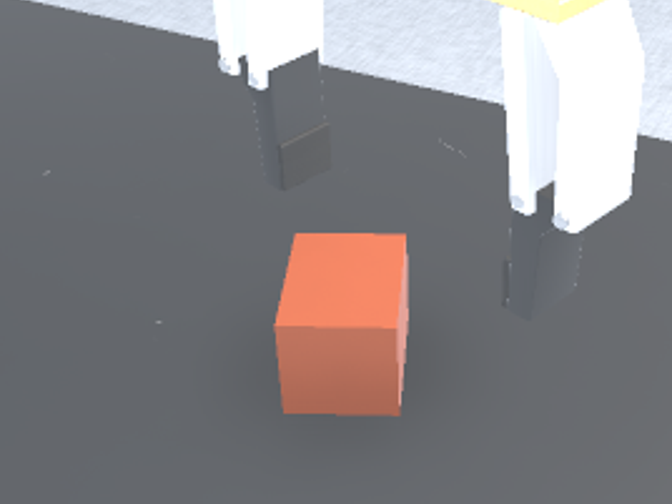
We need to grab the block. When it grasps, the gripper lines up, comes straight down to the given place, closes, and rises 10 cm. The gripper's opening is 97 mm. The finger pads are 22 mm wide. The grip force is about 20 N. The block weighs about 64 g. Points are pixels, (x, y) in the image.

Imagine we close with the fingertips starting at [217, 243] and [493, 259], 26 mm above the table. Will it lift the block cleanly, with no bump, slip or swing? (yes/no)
yes
